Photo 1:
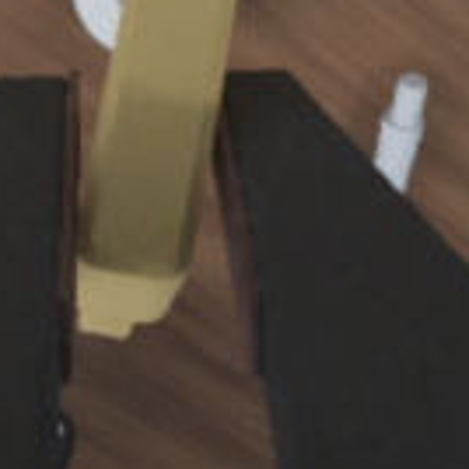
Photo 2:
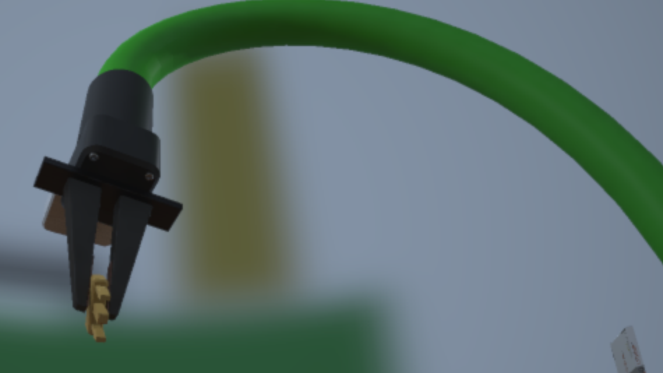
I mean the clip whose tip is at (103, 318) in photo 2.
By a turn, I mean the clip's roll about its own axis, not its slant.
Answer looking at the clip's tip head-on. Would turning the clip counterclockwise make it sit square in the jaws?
No
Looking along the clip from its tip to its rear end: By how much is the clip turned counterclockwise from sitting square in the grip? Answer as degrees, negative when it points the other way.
12.1
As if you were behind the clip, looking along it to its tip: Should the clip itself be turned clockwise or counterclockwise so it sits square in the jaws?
Counterclockwise
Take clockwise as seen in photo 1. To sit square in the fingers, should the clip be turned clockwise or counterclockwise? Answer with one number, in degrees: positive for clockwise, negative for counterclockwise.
-12.1
